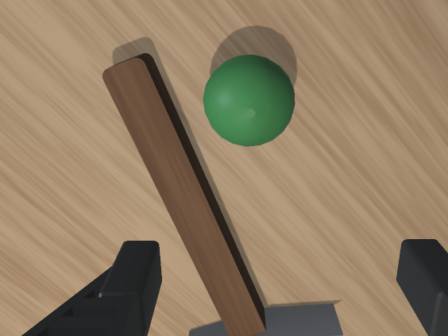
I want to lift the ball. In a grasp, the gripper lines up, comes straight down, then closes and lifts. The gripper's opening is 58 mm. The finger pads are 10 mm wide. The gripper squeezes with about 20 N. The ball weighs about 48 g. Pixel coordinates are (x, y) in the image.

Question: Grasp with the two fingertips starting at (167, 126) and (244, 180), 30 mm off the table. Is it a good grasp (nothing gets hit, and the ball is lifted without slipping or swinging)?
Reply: No
